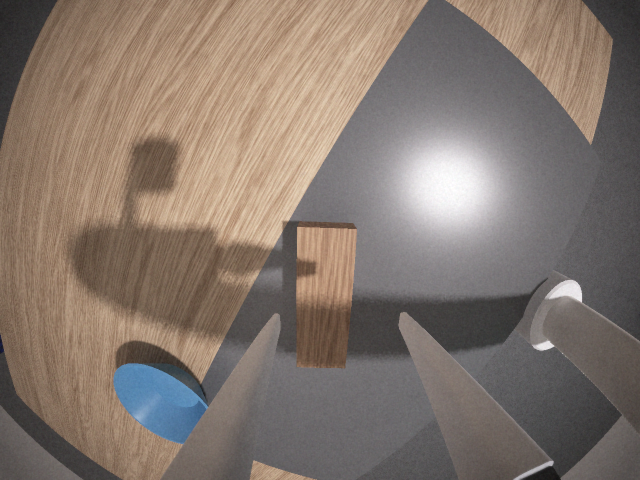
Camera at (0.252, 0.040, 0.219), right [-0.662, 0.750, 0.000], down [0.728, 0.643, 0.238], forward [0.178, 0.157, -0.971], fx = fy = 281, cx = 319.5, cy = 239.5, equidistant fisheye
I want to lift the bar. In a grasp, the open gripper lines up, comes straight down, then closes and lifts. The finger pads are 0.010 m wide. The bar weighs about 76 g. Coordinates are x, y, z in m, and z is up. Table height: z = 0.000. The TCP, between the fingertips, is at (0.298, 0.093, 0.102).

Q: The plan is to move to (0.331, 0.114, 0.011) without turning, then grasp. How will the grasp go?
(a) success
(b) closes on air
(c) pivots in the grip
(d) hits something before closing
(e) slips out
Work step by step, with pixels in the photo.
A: Open fingertips: (288, 306) and (358, 306)
Their height above the table: 0.011 m
Way in: clear.
The fingers overlap it by 0.013 m from their tips.
Width at the pads: 0.042 m
Once gripped, the pads press on it head-on.
Weight: about 76 g
Center of mass: (323, 299), 0.007 m horizontally from the middle of where it's gripped
The pads can hold that.
Answer: a

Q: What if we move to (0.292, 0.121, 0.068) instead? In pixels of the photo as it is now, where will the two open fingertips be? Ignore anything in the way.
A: (328, 314) and (420, 311)

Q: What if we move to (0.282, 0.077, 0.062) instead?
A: (284, 253) and (382, 253)

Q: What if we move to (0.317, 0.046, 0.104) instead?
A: (182, 287) and (299, 291)

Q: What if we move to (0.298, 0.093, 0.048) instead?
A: (290, 279) and (378, 279)

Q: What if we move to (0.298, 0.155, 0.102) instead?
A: (369, 382) and (462, 371)

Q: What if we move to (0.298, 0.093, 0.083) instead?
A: (284, 304) and (390, 303)

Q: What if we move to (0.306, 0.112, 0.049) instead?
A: (304, 306) and (389, 305)

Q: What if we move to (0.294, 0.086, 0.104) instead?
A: (273, 310) and (397, 309)
